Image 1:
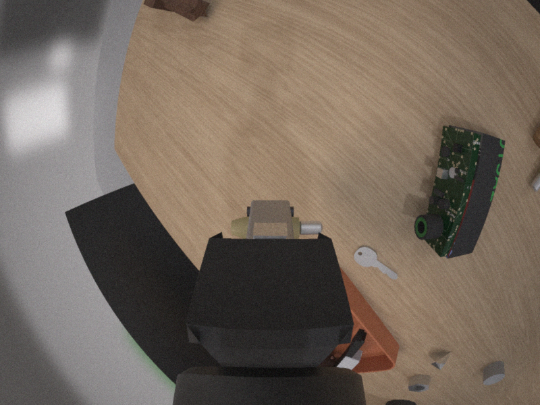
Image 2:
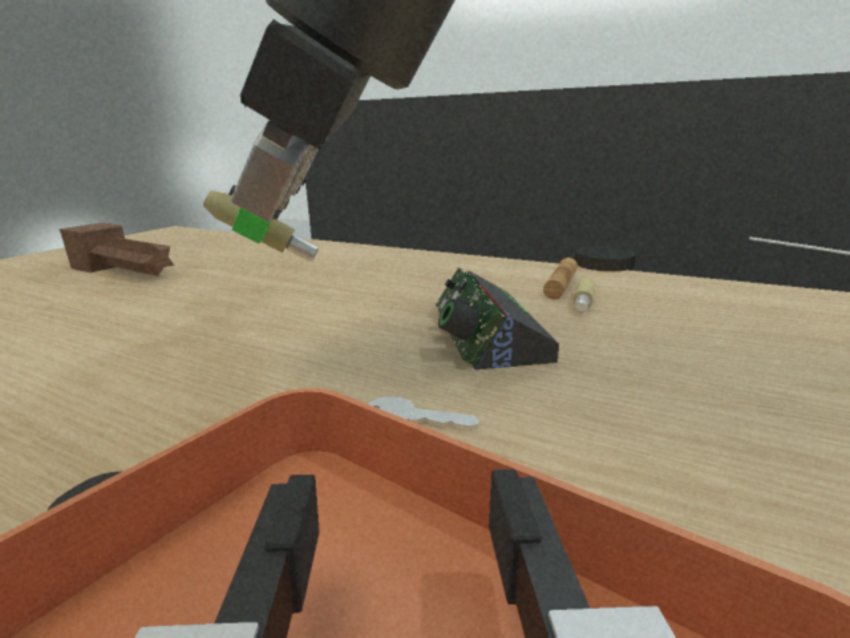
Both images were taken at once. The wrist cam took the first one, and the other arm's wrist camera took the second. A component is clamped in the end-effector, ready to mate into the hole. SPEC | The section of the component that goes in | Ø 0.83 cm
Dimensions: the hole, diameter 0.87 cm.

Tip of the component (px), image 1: [321, 227]
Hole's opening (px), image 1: [421, 227]
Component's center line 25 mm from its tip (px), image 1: [279, 227]
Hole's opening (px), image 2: [446, 313]
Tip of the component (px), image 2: [315, 255]
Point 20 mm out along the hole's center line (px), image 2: [413, 296]
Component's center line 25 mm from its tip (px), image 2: [266, 229]
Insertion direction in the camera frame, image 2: [0.85, 0.43, 0.30]
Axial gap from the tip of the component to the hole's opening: 71.8 mm
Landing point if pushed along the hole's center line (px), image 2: [441, 319]
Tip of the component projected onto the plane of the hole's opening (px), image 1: [418, 222]
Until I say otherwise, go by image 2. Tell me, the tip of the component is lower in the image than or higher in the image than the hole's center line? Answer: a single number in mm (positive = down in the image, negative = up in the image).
+4.2
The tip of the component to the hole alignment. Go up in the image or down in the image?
Up
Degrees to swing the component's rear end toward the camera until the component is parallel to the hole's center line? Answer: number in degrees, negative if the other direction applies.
+1
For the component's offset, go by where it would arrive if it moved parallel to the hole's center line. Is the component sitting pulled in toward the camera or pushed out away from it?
Pushed out away from the camera, 2.1 mm.
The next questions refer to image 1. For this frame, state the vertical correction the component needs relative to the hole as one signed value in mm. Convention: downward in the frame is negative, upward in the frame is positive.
-3.3 mm
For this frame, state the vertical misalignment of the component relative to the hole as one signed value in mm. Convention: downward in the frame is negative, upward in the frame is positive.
+3.3 mm
